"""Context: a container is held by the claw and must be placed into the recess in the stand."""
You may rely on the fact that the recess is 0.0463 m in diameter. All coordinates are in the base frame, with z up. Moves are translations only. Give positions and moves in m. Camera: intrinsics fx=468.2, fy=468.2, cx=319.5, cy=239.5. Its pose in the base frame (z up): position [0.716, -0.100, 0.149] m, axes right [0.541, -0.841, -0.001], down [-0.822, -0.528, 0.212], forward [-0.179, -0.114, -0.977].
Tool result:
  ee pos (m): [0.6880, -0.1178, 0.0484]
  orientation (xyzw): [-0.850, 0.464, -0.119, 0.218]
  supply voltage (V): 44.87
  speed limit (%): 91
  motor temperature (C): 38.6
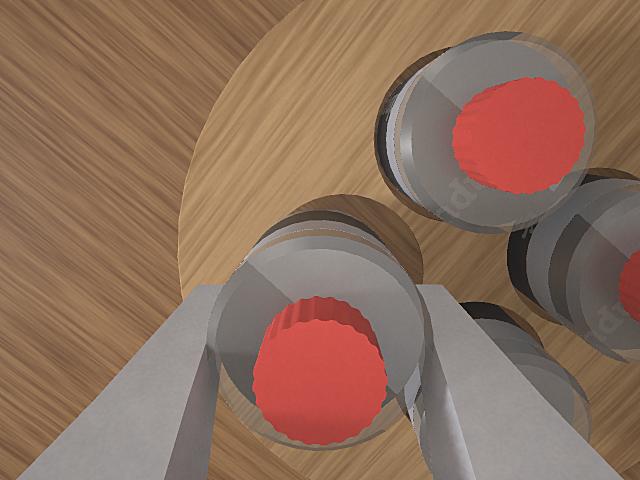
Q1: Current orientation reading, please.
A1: [-0.850, 0.464, -0.119, 0.218]

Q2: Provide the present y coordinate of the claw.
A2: -0.1178

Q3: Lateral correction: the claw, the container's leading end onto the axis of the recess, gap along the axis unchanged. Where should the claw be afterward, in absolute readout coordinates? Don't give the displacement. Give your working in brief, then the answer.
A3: Now at [0.6880, -0.1178, 0.0484]
Move by [0.0046, -0.0047, 0.0000]
x: 0.6880 + 0.0046 = 0.6926
y: -0.1178 - 0.0047 = -0.1225
z: 0.0484 + 0.0000 = 0.0484
So: [0.6926, -0.1225, 0.0484]
